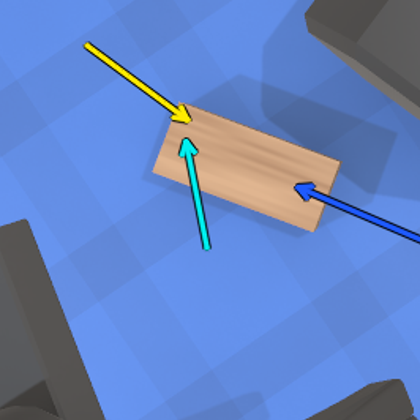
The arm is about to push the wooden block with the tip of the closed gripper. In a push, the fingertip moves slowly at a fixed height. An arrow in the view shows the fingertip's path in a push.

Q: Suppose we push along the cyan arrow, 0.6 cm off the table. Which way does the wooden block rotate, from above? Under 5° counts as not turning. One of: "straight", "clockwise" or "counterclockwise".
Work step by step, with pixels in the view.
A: The push goes from (206, 247) to (186, 141).
In the view, it goes mostly up.
The center of mass is at (249, 166).
The push's line passes left of the center of mass.
Pushing up, left of the center of mass, turns it clockwise.
Answer: clockwise
